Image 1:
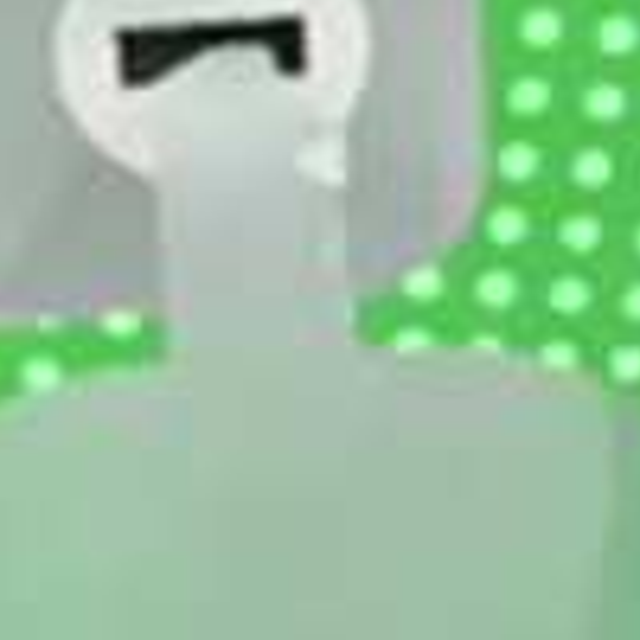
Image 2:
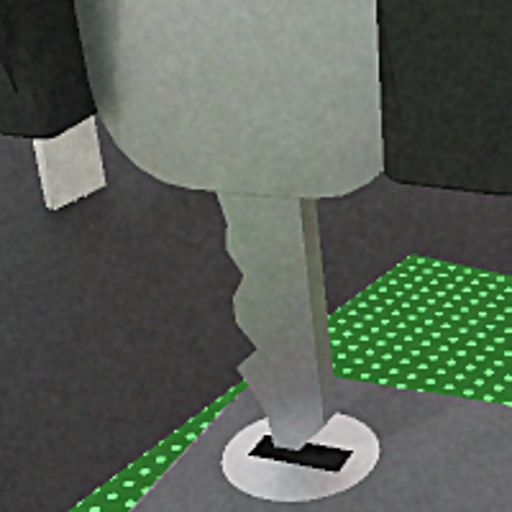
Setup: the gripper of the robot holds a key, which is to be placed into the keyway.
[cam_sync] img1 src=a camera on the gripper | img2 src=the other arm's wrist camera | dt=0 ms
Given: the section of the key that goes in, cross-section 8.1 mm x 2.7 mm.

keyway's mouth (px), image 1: (212, 51)
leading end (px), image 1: (239, 74)
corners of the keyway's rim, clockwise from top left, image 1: (111, 25), (307, 10), (311, 77), (118, 92)
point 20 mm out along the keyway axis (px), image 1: (225, 294)
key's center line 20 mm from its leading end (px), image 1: (271, 331)
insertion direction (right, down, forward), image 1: [-0.02, -0.40, 0.92]
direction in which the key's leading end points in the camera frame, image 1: [-0.05, -0.42, 0.91]
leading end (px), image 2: (293, 440)
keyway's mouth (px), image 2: (300, 453)
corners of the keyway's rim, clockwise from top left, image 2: (265, 435), (353, 451), (338, 473), (247, 455)
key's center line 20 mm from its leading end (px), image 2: (267, 234)
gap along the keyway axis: 0.0005 m
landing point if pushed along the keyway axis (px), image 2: (293, 445)
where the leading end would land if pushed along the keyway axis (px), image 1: (239, 68)

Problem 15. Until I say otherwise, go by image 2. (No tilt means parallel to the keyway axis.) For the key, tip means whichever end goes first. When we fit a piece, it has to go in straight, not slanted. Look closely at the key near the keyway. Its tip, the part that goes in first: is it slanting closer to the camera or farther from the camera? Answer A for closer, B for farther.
A

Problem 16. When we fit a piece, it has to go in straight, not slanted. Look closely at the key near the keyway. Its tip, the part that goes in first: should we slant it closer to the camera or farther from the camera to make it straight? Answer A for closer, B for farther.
B

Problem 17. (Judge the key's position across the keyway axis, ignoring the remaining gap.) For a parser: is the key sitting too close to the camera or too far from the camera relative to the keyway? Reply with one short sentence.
It is too far from the camera.

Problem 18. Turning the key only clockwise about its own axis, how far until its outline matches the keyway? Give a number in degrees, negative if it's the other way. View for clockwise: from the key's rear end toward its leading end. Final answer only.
-1
